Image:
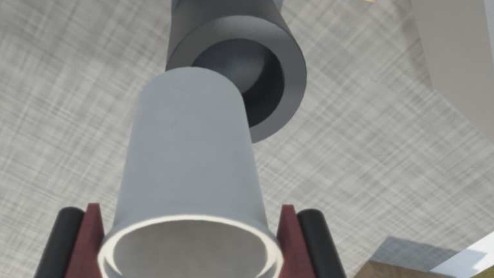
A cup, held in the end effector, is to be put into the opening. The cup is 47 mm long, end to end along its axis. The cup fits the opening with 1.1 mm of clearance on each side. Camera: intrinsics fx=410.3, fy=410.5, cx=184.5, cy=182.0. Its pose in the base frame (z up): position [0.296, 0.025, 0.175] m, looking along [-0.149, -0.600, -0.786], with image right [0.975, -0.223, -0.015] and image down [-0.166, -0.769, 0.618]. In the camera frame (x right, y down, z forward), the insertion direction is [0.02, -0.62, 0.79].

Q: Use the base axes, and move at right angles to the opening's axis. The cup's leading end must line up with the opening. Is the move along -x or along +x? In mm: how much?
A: +x, 12.8 mm
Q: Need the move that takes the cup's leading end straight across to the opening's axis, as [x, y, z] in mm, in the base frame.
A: [12.8, -5.5, 0.0]
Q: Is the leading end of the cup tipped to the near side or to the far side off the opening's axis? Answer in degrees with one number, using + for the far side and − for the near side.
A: -11
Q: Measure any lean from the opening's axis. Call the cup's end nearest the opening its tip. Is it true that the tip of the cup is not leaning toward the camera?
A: No
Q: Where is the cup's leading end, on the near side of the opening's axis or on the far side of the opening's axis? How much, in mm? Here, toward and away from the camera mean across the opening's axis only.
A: near side, 4.2 mm
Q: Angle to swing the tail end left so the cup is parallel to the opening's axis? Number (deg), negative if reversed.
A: -1
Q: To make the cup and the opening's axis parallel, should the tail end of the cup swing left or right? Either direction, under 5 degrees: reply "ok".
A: ok
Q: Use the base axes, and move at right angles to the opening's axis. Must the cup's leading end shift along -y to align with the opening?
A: yes
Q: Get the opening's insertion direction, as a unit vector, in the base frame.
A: [0.00, 0.00, -1.00]
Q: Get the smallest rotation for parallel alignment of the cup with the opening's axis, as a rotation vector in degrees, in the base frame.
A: [-10, 2, 0]
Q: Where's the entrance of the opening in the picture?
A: (234, 88)
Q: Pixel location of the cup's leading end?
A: (190, 113)
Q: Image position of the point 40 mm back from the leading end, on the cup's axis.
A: (190, 241)
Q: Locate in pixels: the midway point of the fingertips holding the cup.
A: (190, 233)
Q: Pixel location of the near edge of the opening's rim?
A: (232, 38)
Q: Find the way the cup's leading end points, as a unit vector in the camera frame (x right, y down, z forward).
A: [0.01, -0.75, 0.66]
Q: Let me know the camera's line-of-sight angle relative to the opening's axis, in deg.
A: 26 degrees
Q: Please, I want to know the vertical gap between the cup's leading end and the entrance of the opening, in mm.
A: 21.3 mm
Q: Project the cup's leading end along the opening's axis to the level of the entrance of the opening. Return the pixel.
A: (190, 80)
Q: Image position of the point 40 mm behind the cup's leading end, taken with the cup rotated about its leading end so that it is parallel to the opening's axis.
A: (189, 216)
